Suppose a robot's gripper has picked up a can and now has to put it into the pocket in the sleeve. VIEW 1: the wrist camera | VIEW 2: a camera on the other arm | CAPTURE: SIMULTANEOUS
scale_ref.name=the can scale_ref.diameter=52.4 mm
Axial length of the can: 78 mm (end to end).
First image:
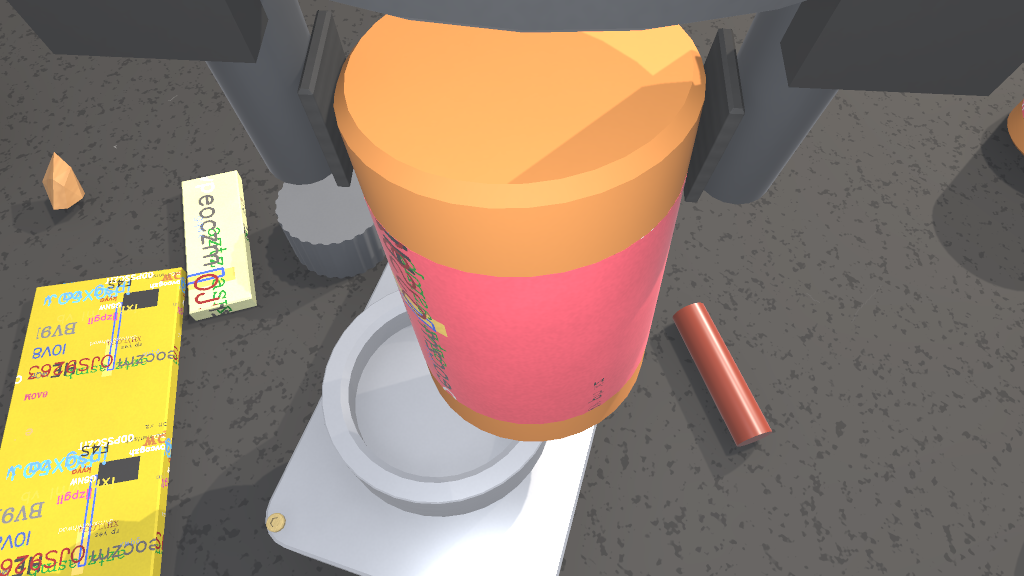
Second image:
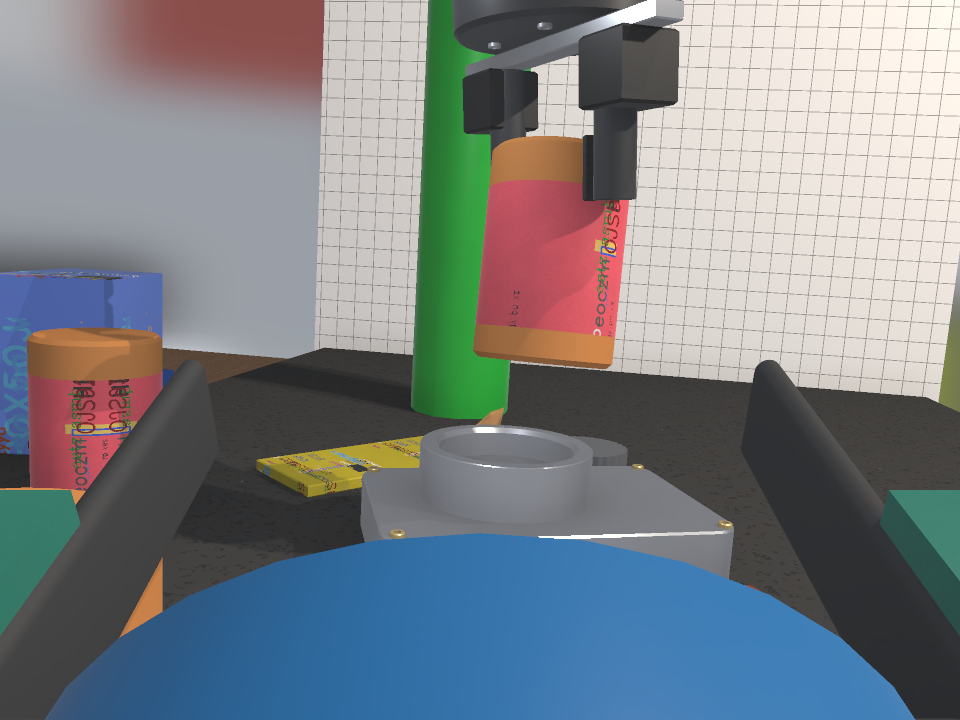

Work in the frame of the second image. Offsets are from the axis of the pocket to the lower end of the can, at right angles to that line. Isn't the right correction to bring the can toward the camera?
No
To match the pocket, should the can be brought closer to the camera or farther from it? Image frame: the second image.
Farther
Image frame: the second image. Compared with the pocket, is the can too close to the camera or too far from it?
Too close
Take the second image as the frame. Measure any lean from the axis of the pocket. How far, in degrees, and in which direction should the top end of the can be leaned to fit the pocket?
1.9° to the left
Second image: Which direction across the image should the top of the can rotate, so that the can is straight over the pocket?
Left
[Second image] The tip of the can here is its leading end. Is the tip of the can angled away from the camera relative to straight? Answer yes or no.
no
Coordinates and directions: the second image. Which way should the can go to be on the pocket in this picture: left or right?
left
